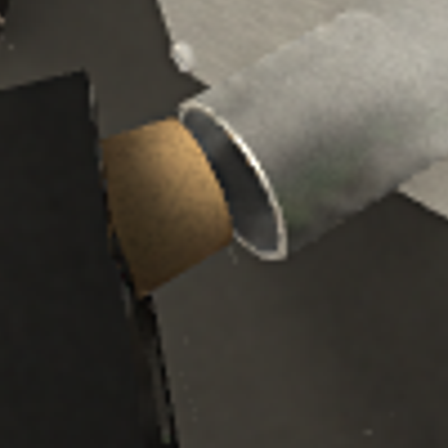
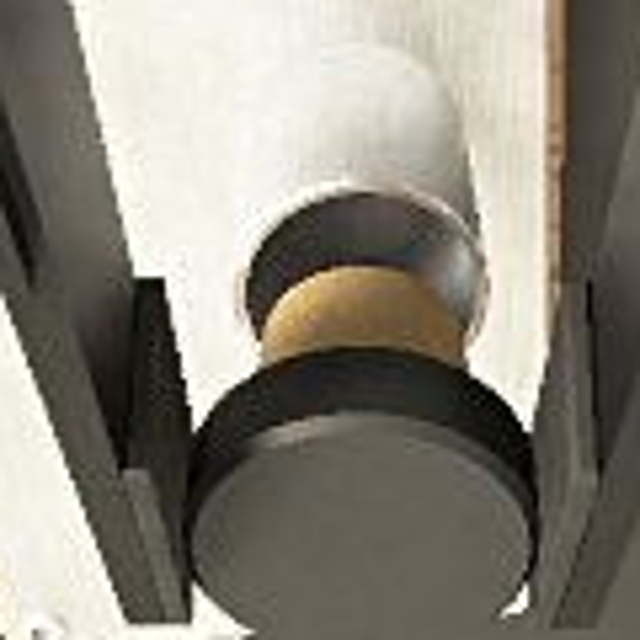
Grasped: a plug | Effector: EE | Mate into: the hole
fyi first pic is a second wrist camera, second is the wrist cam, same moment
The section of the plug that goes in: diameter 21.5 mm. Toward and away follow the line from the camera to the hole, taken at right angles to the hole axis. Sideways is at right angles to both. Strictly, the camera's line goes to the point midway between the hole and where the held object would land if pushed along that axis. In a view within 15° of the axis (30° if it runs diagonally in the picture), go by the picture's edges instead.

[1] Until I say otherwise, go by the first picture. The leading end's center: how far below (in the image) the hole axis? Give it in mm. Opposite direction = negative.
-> -2.1

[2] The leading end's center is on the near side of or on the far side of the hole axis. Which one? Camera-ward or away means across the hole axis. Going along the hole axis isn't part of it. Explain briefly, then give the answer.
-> The first picture: leading end at [197, 180], hole at [228, 181]
The second picture: leading end at [363, 346], hole at [361, 297]
Let g be the gap along the axis, d the offset away from the first picture's camera, and s the offset downward in the first picture
s ≈ -2.1 mm
In the first picture it looks 3.7 mm out along the axis: 0.94 g + 0.34 d = 3.7
In the second picture it looks -0.1 mm across the axis (right is positive): 0.58 d + 0.82 s = -0.1
Solving: g = 2.9 mm, d = 2.8 mm
Final answer: far side

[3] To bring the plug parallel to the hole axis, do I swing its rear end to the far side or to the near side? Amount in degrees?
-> 4° to the near side

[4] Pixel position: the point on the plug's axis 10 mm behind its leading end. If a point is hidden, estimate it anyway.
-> [134, 209]

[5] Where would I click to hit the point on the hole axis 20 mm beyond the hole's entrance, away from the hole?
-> [109, 251]

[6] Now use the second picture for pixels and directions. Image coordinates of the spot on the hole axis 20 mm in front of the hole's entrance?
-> [368, 425]

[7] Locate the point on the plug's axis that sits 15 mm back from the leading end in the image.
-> [362, 458]

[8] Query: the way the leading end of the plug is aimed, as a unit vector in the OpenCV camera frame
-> [0.00, -0.75, 0.66]

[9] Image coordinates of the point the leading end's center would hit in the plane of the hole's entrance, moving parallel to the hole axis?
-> [362, 329]

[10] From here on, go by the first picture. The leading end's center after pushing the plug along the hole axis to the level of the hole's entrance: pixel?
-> [214, 171]

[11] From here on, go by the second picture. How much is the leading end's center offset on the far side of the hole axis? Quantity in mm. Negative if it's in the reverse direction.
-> 3.5

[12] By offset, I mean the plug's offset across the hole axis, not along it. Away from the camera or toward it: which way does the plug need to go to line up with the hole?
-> toward

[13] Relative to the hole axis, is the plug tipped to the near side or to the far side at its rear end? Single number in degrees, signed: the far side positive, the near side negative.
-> 6

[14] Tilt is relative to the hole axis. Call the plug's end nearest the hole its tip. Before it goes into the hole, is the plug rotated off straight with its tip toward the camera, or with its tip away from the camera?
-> It's rotated with its tip toward the camera.
